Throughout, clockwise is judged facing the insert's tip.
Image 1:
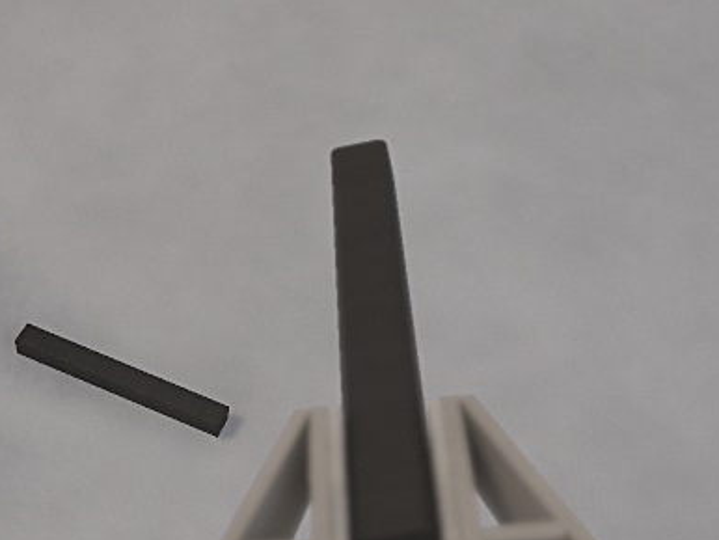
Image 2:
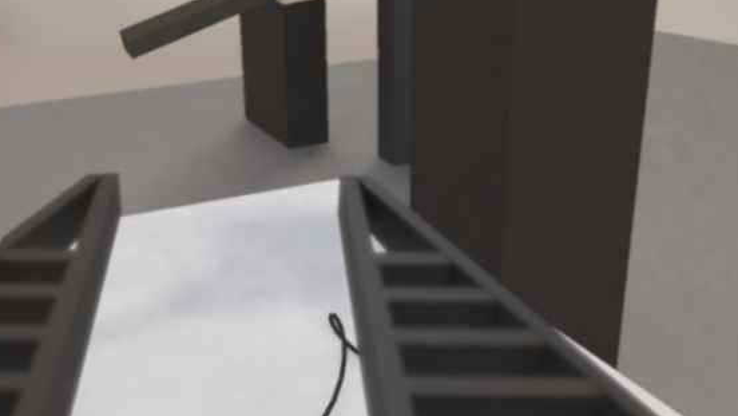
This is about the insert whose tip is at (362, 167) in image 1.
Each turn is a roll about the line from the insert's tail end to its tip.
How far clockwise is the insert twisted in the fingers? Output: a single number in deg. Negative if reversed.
+6
